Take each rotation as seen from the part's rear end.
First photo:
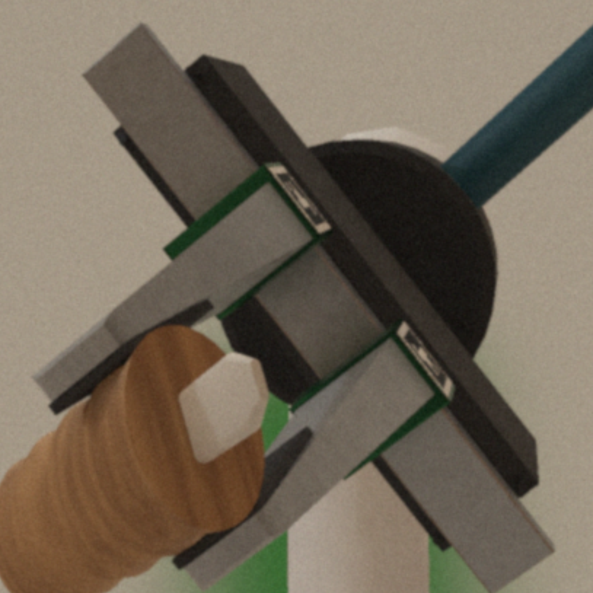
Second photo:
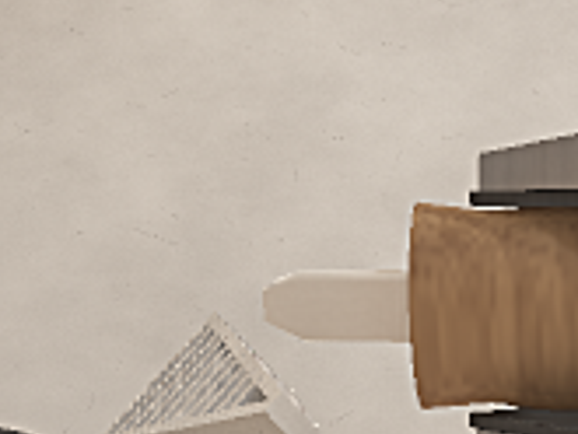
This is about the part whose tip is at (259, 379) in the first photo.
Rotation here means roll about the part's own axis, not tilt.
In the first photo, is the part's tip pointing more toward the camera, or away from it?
toward
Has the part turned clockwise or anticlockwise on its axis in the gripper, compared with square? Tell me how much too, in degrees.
25° anticlockwise
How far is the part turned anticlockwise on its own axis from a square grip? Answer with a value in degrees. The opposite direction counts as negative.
25
